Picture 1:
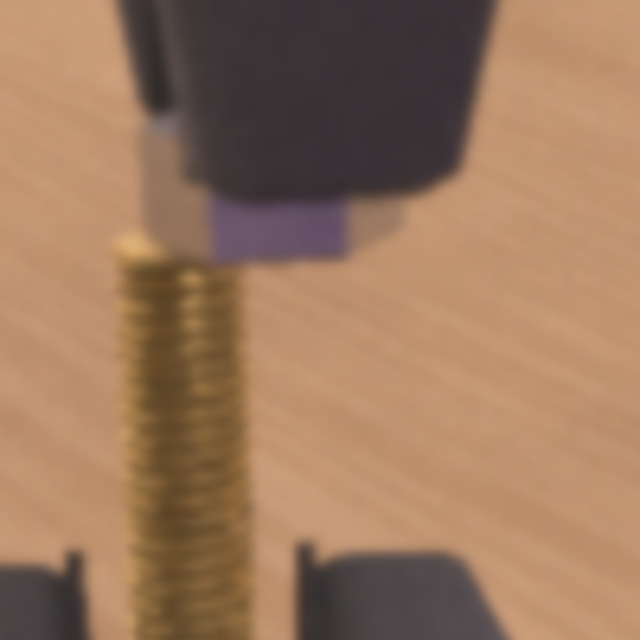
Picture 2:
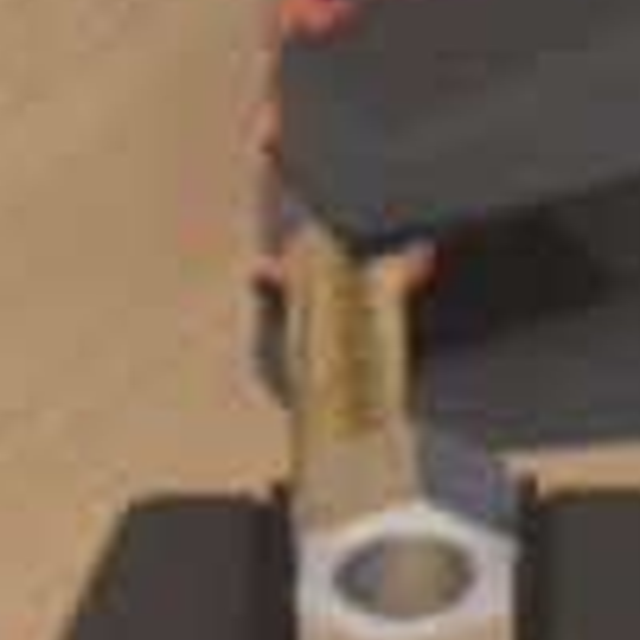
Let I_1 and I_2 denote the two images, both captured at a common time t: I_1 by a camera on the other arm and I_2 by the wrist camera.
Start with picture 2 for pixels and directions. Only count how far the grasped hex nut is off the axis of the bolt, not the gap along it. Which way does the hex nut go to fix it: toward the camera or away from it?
Away from the camera, 3.8 mm.
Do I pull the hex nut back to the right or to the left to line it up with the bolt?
left
